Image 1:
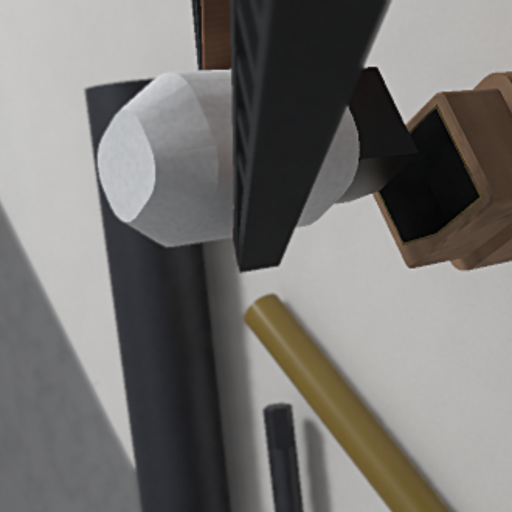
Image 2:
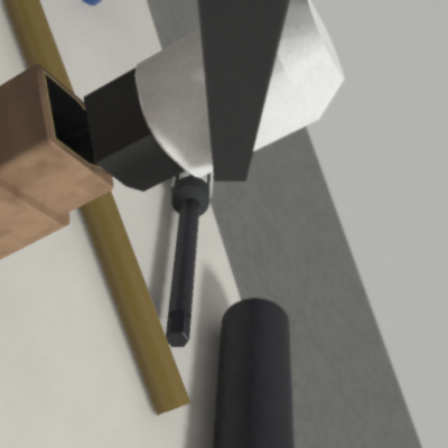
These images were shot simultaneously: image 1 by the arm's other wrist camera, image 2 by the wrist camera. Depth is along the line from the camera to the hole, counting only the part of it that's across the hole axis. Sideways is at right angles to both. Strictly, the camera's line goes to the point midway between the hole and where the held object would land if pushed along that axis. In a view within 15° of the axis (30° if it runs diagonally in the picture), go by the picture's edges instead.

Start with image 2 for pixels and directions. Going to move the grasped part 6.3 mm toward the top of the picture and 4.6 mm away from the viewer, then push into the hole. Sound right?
Yes. It's already straight, so go ahead.
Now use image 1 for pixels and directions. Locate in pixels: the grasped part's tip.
(367, 143)
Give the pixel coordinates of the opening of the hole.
(422, 184)
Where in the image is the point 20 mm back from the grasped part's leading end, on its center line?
(253, 154)
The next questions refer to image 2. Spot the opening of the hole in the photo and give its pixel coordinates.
(77, 127)
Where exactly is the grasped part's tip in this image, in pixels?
(114, 151)
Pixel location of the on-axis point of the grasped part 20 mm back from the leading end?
(216, 97)
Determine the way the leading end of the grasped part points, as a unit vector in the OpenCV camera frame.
[-0.87, 0.35, 0.35]
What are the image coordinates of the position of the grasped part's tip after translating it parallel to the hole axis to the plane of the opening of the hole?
(87, 165)
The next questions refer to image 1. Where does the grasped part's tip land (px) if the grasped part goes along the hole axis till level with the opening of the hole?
(396, 139)
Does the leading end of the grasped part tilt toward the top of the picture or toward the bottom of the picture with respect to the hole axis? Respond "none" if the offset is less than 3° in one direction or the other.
none
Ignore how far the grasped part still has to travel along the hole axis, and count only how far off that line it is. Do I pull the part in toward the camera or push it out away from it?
Pull it in toward the camera, 4.5 mm.
